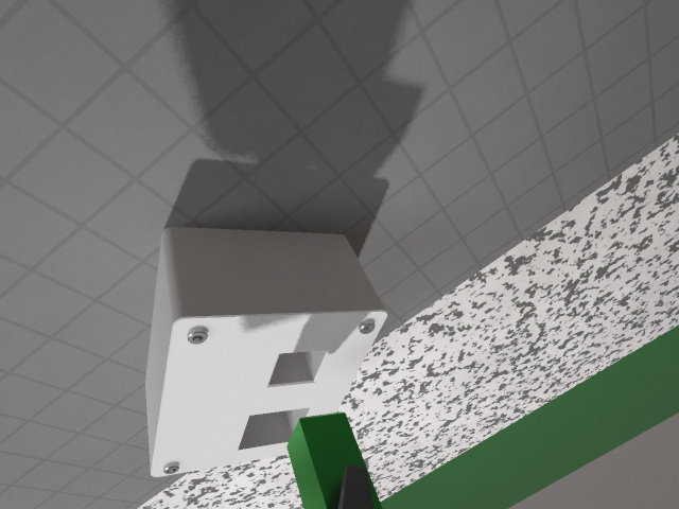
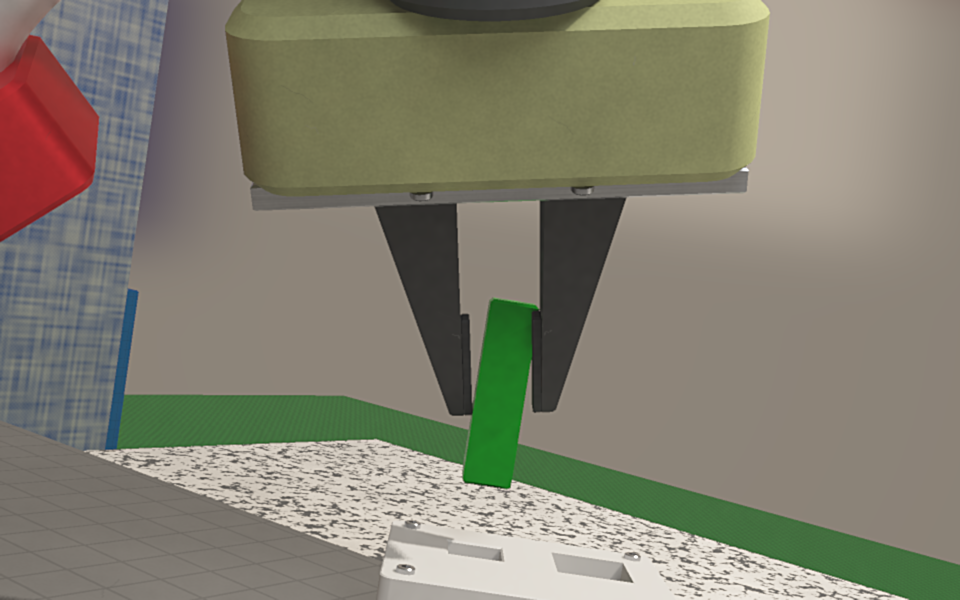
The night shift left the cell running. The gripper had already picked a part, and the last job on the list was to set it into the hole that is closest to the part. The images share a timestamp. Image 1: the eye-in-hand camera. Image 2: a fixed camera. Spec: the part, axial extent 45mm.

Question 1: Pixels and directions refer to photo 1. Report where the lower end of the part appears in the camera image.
[314, 426]
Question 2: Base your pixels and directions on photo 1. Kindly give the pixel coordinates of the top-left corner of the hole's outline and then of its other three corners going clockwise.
[280, 354], [327, 351], [314, 381], [268, 386]
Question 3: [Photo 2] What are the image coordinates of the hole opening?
[474, 550]
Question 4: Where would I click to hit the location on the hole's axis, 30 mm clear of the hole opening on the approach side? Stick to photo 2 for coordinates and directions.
[493, 431]
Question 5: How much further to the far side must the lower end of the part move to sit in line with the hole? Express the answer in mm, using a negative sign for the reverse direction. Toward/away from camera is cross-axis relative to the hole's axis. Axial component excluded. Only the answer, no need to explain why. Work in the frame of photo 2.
+0.7
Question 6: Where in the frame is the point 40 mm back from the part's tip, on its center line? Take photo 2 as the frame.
[510, 323]
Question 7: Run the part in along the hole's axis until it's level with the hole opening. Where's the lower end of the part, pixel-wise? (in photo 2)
[474, 551]
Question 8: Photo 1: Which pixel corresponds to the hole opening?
[298, 368]
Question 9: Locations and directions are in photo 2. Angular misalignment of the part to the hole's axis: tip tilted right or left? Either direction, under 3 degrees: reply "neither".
neither
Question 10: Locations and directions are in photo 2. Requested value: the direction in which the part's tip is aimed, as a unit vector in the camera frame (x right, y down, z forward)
[-0.16, 0.99, 0.03]
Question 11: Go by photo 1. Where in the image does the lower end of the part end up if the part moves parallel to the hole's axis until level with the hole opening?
[295, 369]
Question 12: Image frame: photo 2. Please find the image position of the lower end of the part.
[485, 482]
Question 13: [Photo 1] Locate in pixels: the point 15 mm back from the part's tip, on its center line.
[334, 487]
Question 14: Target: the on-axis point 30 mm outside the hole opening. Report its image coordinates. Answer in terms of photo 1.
[334, 476]
